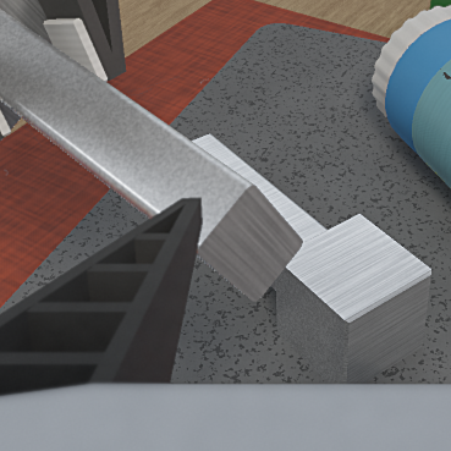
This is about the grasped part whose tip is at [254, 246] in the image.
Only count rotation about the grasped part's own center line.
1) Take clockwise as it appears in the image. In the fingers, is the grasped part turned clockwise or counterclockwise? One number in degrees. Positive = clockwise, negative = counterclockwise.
-27
